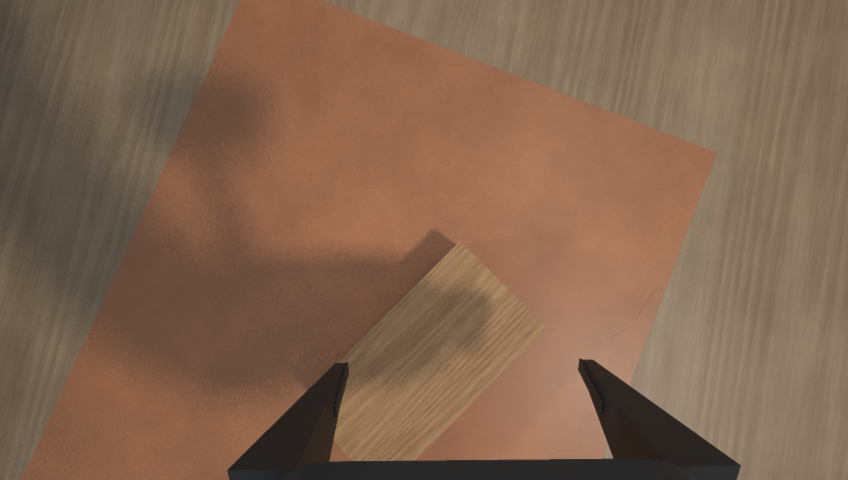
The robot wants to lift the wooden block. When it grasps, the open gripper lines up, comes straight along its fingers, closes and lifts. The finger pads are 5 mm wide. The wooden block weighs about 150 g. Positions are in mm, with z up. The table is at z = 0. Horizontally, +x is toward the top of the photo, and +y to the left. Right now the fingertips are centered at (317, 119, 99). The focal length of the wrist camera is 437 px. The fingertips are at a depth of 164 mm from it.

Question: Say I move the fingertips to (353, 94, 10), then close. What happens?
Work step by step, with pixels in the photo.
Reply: Open fingertips: (420, 271) and (568, 269)
Their height above the table: 10 mm
Way in: a finger hits the wooden block at (418, 296).
Answer: A finger hits the wooden block on the way in.
